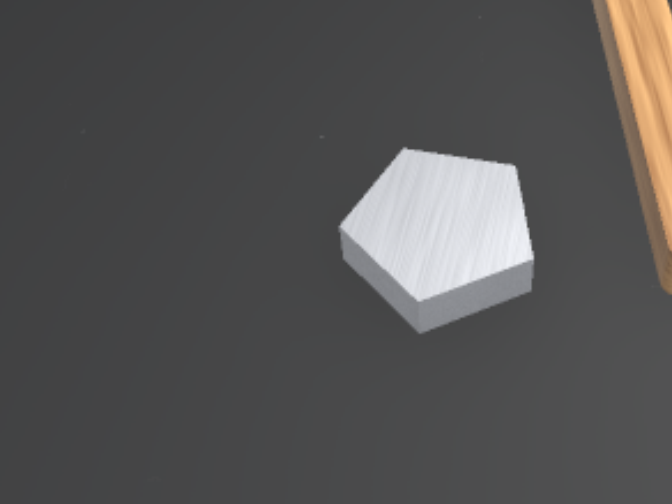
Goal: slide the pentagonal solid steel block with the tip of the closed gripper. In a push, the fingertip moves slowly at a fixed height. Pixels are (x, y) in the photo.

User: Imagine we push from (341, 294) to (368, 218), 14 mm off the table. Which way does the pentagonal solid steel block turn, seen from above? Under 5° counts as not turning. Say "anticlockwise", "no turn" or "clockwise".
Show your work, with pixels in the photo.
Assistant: In the photo, it goes mostly up.
The center of mass is at (442, 233). Projected to the push's height, it's at (442, 226).
The push's line passes left of the center of mass.
Pushing up, left of the center of mass, turns it clockwise.
Answer: clockwise
